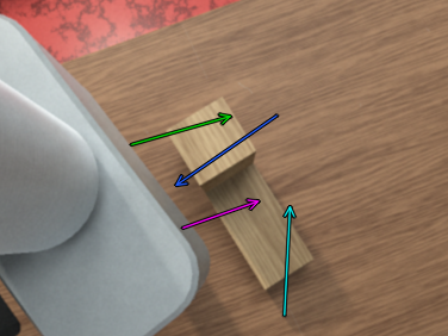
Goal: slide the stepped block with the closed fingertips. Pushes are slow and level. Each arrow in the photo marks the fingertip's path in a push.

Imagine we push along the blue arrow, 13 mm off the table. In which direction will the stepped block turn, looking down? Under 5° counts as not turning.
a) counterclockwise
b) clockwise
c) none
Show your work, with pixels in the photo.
The push goes from (276, 115) to (176, 185).
In the photo, it goes mostly left.
The center of mass is at (231, 181).
The push's line passes above the center of mass.
Pushing left, above the center of mass, turns it counterclockwise.
Answer: a
